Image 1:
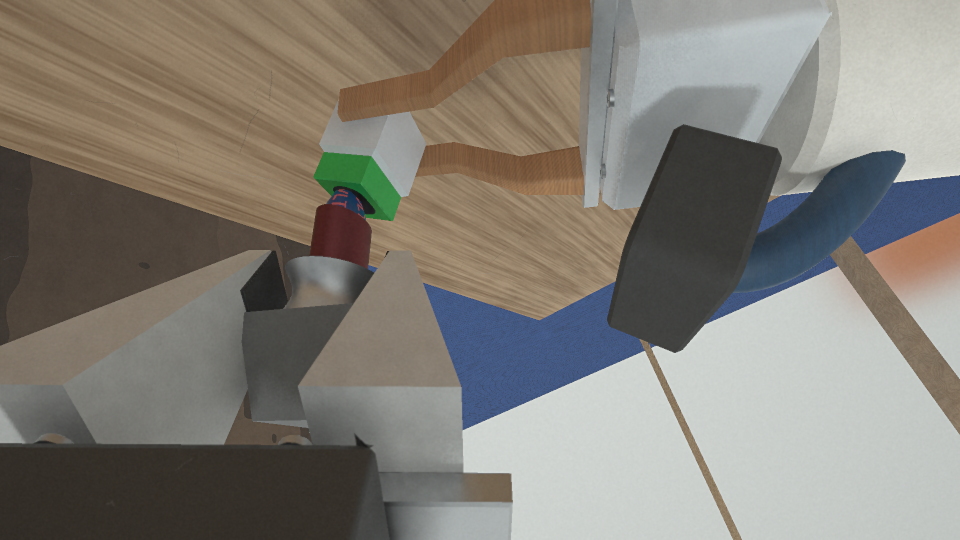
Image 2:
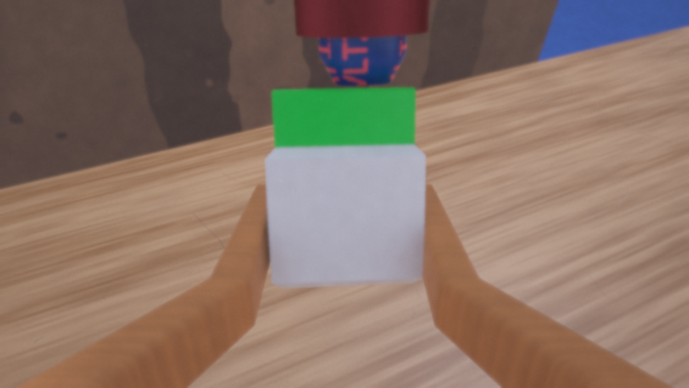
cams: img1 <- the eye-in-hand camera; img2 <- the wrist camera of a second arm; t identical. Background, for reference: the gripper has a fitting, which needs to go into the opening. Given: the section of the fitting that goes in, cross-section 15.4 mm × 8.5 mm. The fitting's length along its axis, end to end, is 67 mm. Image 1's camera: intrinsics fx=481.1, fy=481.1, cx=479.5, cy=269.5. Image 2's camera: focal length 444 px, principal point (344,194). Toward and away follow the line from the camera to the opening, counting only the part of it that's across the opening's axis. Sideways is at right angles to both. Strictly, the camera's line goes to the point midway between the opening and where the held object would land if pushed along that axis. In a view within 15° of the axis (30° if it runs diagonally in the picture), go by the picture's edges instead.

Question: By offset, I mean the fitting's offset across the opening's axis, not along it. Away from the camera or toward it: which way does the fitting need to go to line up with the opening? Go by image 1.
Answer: away

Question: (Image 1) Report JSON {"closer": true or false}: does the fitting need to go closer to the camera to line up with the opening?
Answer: {"closer": false}

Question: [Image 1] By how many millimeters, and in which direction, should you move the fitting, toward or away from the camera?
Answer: 3.2 mm away from the camera

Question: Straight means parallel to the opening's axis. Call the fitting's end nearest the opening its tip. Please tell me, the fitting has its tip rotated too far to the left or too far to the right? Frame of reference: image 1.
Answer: Too far to the left.

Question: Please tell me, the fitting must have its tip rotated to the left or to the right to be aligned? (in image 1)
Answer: To the right.

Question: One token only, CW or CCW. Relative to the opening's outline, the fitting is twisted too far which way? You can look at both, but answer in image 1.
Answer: CCW

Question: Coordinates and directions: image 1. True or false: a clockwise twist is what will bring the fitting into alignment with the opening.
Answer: True

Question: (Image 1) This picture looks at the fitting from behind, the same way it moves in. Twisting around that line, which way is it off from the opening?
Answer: Counterclockwise.

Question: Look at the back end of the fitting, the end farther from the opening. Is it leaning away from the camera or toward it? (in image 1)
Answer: Toward it

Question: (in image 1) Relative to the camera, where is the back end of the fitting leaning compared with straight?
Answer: Toward the camera

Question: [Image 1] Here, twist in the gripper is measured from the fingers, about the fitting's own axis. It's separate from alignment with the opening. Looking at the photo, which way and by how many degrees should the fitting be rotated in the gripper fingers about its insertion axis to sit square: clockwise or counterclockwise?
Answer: clockwise, 15°

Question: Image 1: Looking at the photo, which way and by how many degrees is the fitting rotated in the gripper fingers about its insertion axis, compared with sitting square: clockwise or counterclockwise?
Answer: counterclockwise, 15°

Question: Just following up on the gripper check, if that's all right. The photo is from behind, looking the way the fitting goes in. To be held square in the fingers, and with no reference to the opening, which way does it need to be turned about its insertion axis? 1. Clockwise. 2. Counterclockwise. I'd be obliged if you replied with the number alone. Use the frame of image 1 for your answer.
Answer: 1

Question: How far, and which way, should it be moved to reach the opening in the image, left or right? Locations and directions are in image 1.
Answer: 2.2 mm right

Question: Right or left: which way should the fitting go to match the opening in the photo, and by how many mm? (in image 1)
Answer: Right, 2.2 mm

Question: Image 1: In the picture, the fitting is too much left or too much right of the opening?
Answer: Too much left
